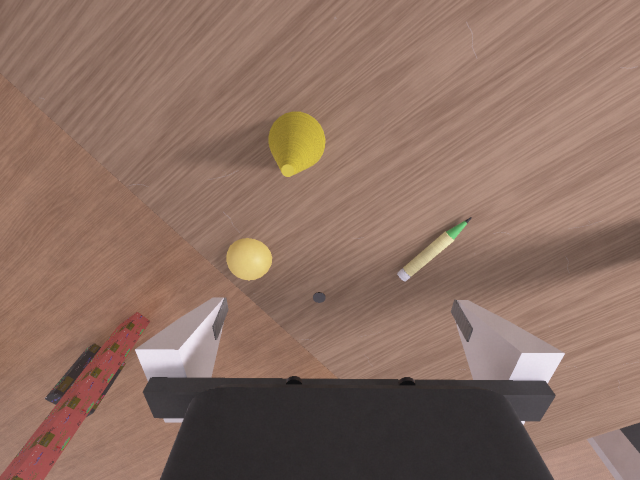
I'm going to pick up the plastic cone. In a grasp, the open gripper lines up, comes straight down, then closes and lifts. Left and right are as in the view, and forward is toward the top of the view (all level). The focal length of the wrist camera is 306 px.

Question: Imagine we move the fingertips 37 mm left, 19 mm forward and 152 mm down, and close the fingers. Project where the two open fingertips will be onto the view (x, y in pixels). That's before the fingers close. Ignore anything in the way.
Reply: [228, 167] and [348, 169]

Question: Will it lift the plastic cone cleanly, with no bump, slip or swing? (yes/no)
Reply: yes
